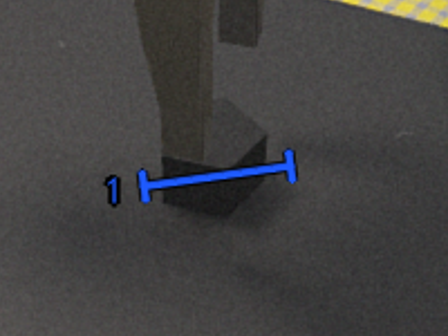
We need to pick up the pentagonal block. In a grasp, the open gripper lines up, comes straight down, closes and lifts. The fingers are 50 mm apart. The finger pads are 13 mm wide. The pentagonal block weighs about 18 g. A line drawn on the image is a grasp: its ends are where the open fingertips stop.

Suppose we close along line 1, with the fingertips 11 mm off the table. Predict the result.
It's held firmly, and lifts cleanly.
